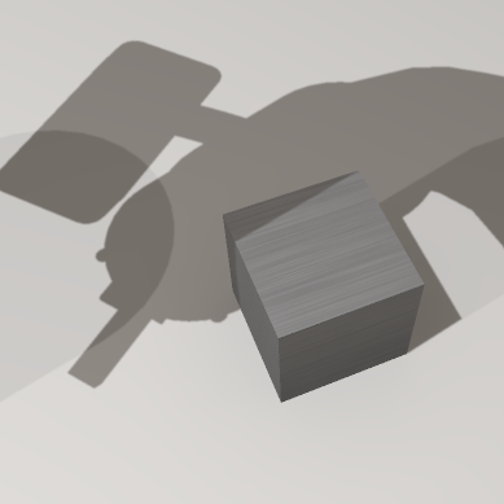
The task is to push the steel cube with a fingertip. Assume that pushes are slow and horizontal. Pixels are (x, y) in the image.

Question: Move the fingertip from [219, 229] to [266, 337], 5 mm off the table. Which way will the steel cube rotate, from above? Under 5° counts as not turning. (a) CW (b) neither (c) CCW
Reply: c
